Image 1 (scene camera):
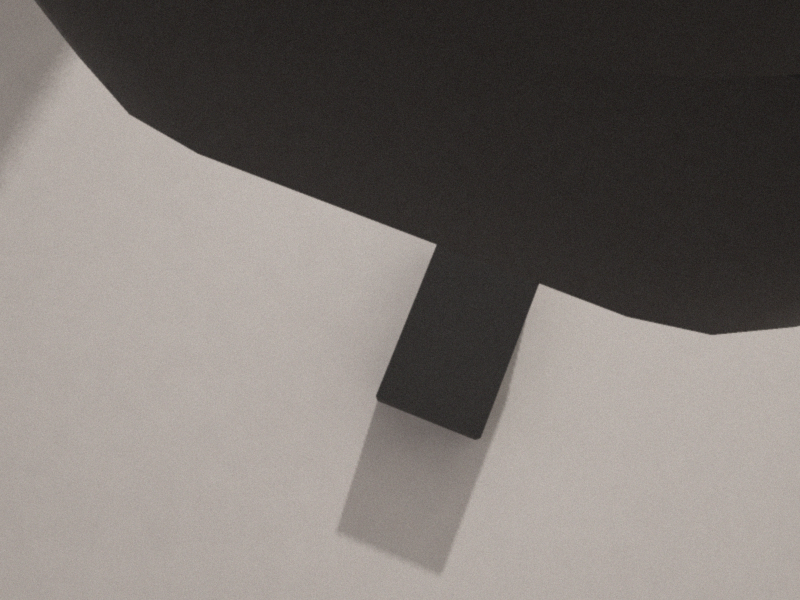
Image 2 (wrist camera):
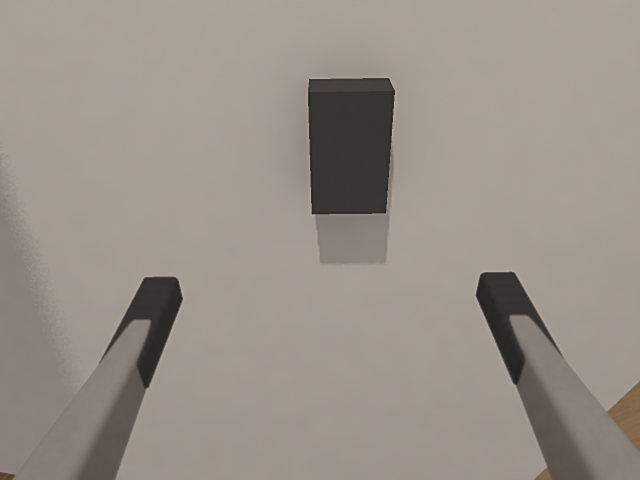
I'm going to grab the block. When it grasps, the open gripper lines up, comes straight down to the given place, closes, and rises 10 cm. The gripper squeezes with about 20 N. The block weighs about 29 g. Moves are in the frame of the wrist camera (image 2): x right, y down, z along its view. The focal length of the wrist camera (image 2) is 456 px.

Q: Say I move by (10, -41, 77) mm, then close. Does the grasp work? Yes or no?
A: No
